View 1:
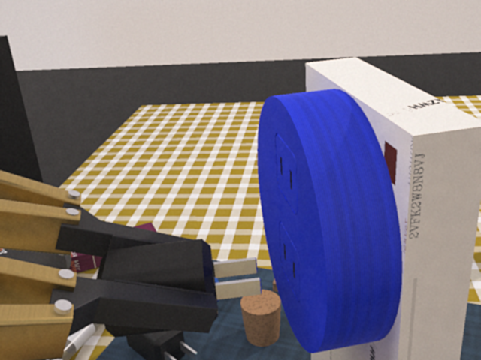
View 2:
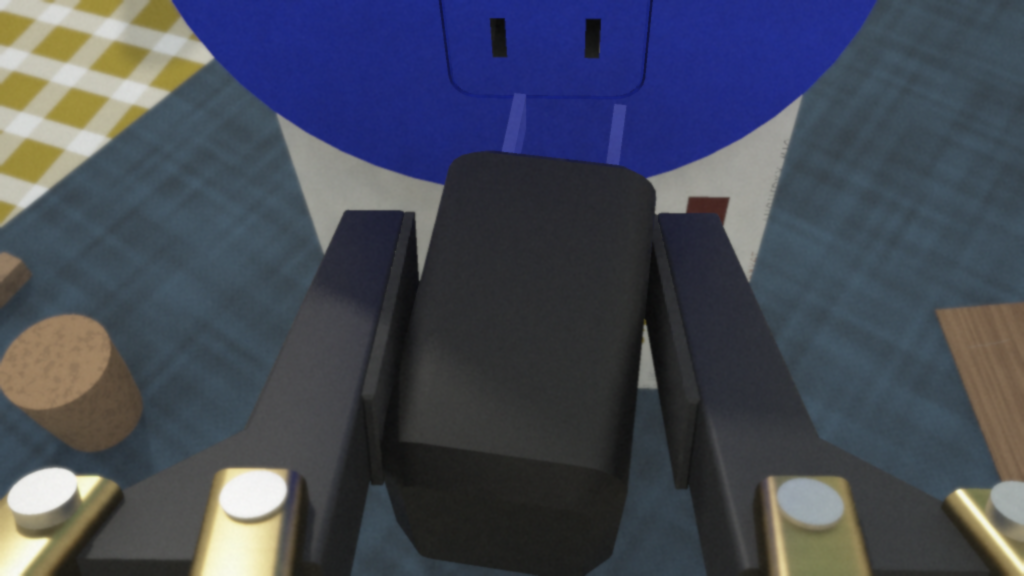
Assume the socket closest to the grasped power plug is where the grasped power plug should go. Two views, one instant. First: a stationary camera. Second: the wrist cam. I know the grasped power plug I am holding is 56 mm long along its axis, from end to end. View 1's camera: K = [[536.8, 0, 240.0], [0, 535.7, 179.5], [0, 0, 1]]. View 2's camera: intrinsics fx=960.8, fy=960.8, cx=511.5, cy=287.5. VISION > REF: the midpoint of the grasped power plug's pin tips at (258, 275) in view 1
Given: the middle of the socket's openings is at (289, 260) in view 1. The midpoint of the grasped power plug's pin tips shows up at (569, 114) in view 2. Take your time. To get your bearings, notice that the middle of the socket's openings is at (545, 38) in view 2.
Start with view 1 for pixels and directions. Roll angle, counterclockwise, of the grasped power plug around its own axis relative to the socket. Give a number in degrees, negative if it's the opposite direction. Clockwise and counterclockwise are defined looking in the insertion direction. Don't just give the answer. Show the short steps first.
Across its tip, its midline runs from (258, 268) to (259, 282)
Matched to the socket, that would run from (258, 267) to (259, 282)
So it's rolled about 2° clockwise
=> -2

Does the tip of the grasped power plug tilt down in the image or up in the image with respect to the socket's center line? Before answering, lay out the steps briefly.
Tip at (258, 275)
30 mm back along its center line: (177, 284)
If it were straight, that would be at (177, 288)
The difference has a component of 3.9 px up in the image
At about 2.81 px/mm, that's 3.9 / 2.81 = 1.4 mm
Its rear end leans asin(1.4 / 30) = 3° that way, so its tip points down in the image
=> Down

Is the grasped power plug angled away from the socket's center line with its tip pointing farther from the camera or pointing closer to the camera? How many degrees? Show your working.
If it were straight, the grasped power plug would be seen about 81° from end-on
It's seen about 87° from end-on
Its rear end leans 87 - 81 = 6° farther from the camera, so its tip points closer to the camera
=> Closer, 6°
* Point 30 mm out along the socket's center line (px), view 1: (209, 273)
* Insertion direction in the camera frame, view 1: [0.98, -0.14, 0.14]
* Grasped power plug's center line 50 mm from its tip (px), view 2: (507, 475)
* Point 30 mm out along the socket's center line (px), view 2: (536, 211)
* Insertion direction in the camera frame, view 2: [0.06, -0.82, 0.56]
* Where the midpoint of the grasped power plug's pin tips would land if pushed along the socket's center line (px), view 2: (571, 48)
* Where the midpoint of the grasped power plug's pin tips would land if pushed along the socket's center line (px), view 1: (291, 269)

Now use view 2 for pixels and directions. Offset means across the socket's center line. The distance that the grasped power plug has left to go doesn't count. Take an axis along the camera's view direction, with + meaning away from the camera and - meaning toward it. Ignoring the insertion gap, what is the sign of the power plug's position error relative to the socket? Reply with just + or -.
+

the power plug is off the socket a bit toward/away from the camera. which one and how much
away, 1.6 mm
